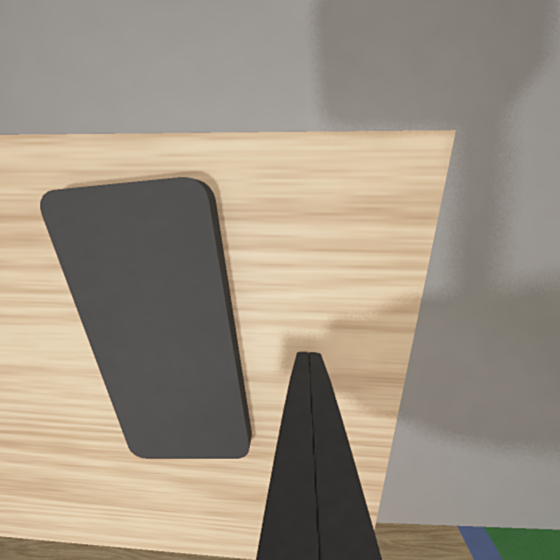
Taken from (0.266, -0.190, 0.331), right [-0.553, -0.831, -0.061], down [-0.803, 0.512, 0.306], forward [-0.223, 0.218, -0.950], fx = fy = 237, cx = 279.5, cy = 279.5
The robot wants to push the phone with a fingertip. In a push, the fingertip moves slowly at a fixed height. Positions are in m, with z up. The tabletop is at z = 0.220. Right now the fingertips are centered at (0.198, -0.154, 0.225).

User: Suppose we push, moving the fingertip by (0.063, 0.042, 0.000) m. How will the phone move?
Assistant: It slides, and turns counterclockwise by about 20° (seen from above).

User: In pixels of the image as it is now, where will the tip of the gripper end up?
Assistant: (169, 303)

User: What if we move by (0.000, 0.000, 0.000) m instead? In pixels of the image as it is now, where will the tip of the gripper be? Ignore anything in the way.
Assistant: (308, 358)

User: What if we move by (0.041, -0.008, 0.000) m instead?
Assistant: (277, 287)

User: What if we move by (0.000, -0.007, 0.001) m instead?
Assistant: (320, 353)

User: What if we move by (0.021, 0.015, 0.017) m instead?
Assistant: (255, 361)
